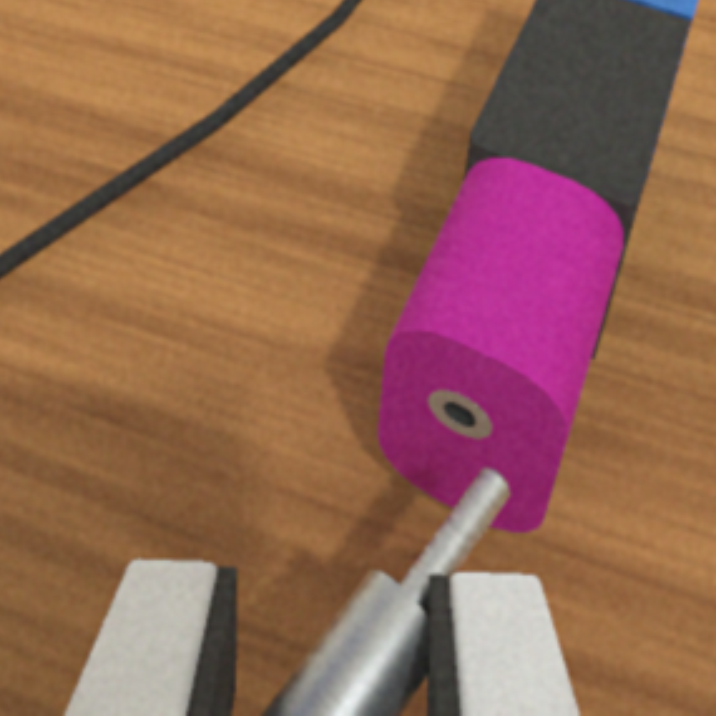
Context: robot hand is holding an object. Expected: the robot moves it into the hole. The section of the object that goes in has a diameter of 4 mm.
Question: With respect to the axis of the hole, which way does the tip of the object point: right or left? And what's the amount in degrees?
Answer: right, 15°
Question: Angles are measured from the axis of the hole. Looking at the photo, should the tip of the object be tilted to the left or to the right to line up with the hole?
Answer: To the left.
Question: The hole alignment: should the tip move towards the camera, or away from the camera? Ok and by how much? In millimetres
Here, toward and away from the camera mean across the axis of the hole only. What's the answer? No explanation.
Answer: away, 6.5 mm
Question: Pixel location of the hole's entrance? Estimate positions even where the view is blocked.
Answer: (459, 414)
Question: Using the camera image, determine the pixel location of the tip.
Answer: (498, 478)
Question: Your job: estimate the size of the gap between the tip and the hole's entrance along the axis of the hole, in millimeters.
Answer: 8.1 mm
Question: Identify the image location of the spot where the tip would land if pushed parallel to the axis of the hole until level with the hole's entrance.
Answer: (519, 416)
